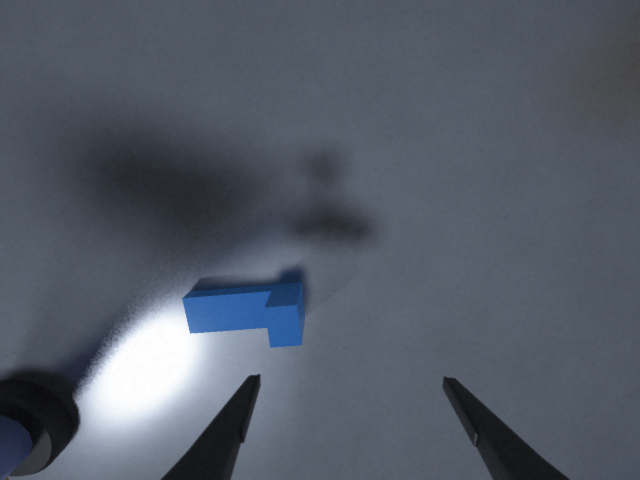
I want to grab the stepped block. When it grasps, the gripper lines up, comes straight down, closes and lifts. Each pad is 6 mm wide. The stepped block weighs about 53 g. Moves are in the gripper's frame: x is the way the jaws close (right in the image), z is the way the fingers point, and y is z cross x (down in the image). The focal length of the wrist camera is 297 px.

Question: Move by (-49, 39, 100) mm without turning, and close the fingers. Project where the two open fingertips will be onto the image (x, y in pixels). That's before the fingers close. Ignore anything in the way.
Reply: (227, 333) and (326, 334)

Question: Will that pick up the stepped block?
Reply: No.
